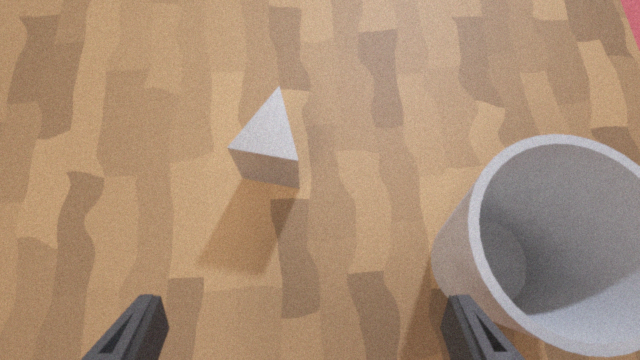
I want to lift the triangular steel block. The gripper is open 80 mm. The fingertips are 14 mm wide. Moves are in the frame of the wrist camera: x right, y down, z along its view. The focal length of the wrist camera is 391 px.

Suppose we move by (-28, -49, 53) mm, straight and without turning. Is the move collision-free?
Yes.

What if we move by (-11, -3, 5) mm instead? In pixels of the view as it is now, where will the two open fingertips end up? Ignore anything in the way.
(134, 296) and (401, 296)

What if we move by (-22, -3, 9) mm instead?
(107, 293) and (366, 293)

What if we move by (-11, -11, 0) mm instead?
(127, 274) and (406, 274)
